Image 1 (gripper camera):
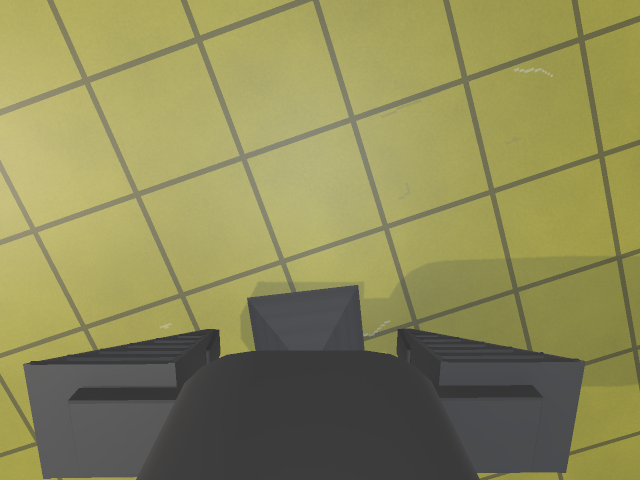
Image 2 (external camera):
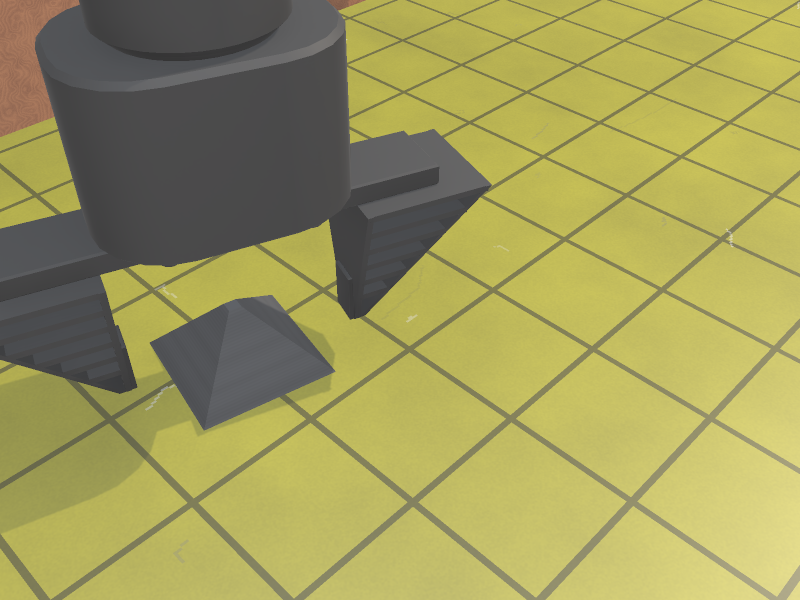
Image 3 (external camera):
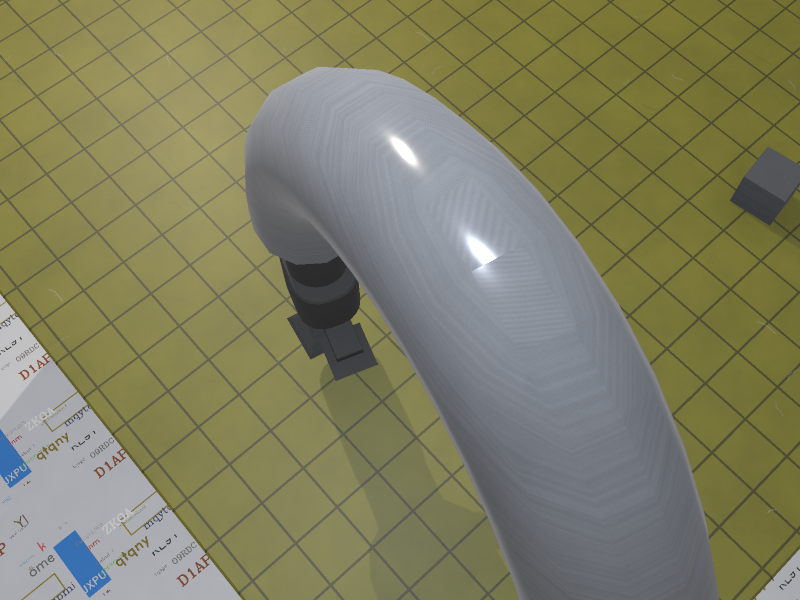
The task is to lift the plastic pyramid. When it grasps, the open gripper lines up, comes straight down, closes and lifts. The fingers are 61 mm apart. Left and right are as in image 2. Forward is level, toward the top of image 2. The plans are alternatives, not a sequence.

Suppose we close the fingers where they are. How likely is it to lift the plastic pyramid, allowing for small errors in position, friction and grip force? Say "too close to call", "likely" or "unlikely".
unlikely

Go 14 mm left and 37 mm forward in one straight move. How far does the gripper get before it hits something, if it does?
All the way

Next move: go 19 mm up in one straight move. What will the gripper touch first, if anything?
Nothing
